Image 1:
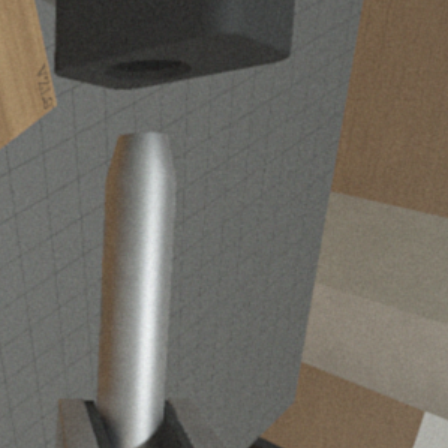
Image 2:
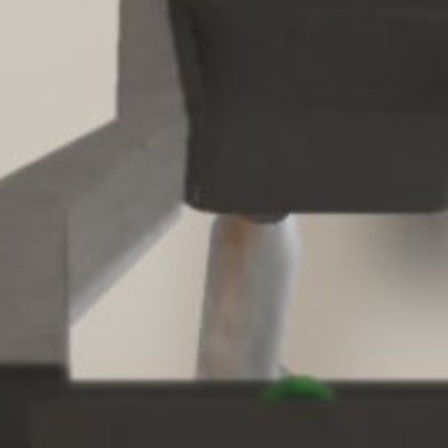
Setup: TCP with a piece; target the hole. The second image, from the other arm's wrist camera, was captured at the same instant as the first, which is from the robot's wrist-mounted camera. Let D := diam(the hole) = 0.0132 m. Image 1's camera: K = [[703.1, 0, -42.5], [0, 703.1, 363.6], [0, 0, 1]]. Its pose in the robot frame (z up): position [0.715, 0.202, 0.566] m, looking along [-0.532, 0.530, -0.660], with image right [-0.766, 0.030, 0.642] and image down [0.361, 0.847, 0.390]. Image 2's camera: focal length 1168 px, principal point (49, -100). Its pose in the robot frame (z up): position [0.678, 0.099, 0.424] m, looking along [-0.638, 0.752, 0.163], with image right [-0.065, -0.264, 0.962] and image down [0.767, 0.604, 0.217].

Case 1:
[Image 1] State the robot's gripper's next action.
It's lined up and straight, so guide it straight in.
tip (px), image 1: (142, 136)
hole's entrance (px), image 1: (145, 71)
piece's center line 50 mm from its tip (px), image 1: (129, 404)
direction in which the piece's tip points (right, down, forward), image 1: [0.01, -0.99, -0.16]
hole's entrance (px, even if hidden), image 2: (270, 141)
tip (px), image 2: (261, 199)
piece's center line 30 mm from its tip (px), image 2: (241, 335)
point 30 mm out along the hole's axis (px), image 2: (248, 286)
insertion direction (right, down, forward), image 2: [0.00, -0.82, -0.57]
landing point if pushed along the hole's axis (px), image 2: (269, 141)
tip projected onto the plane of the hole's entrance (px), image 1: (145, 71)
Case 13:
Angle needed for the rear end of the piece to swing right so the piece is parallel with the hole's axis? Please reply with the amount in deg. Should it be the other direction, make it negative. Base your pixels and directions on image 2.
0
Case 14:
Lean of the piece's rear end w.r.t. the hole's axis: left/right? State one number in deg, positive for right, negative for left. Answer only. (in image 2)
0
